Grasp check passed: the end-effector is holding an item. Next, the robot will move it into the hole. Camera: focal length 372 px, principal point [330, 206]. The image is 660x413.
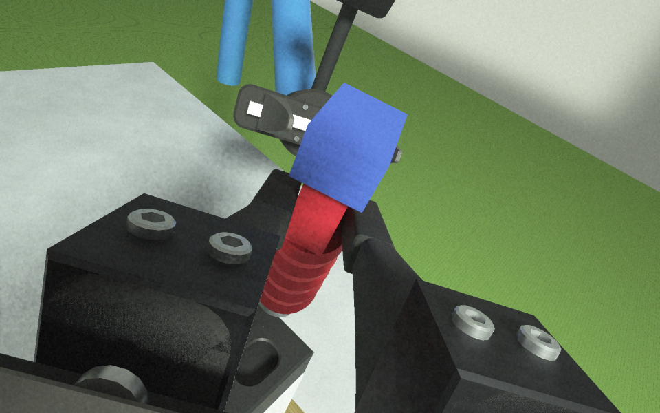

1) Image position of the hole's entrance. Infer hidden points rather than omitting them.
[256, 360]
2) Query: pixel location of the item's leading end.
[280, 293]
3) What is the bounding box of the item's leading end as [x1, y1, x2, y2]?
[258, 272, 301, 317]
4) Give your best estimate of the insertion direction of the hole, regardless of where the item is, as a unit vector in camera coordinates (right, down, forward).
[-0.28, 0.74, 0.61]
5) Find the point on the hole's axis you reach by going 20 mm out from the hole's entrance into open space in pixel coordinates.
[263, 337]
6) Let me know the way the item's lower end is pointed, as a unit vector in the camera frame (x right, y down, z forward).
[-0.34, 0.70, 0.63]
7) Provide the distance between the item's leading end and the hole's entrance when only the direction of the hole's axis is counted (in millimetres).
42.1 mm
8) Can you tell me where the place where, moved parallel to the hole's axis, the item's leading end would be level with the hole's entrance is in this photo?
[262, 347]
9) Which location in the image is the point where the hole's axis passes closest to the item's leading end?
[273, 307]
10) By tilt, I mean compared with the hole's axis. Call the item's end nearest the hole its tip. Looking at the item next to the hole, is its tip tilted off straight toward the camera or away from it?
Its tip is tilted off away from the camera.
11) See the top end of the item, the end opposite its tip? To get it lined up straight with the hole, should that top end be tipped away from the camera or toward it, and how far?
Away from the camera, 2 degrees.
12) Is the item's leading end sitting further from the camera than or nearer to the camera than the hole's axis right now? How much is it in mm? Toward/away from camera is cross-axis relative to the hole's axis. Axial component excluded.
further, 7.0 mm
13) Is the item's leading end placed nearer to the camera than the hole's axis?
no
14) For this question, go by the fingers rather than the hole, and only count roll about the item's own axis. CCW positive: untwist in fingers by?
+10°
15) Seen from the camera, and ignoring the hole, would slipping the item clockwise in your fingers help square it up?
No
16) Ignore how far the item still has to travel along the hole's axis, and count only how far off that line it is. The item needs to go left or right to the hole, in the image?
Left
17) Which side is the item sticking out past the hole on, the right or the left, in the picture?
right
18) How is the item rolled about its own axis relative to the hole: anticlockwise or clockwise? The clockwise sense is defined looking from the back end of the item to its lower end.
anticlockwise
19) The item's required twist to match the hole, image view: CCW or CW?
CW
